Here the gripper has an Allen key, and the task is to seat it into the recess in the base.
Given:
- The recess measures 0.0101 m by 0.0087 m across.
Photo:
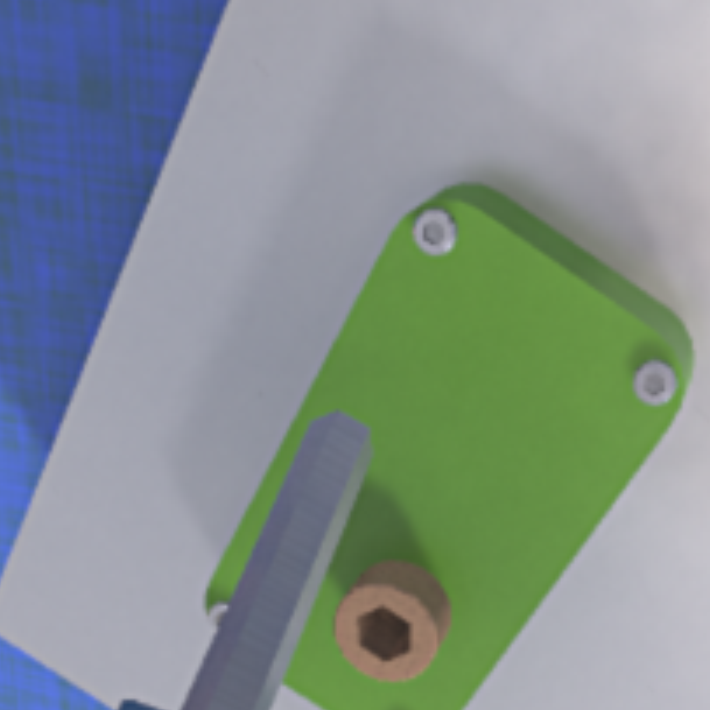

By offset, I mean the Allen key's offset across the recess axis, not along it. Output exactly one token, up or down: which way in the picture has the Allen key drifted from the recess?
up

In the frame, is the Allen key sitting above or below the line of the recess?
Above

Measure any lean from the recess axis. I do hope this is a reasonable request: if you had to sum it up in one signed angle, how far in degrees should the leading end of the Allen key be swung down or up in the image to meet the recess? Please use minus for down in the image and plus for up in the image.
-20°

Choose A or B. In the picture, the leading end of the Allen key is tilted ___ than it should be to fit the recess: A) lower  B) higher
B

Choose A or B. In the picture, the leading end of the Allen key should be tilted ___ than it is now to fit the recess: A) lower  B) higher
A
